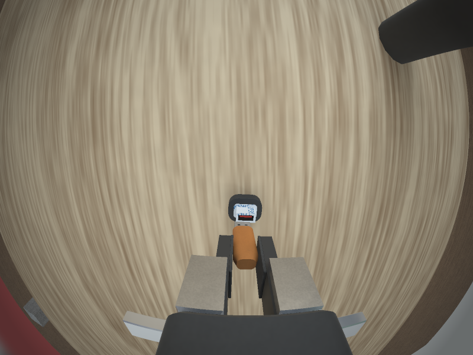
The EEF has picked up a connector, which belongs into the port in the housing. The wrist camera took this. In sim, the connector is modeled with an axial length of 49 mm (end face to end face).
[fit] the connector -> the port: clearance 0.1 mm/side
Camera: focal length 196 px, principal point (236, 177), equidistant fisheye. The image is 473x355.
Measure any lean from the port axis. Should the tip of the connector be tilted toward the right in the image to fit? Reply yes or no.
yes
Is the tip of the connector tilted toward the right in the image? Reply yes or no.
no
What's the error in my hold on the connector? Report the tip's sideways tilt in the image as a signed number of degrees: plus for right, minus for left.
-2°
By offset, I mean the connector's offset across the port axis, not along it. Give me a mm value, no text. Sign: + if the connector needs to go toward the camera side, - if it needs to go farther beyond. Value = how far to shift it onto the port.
2
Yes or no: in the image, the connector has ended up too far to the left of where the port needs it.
Yes
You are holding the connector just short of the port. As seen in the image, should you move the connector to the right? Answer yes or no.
Yes
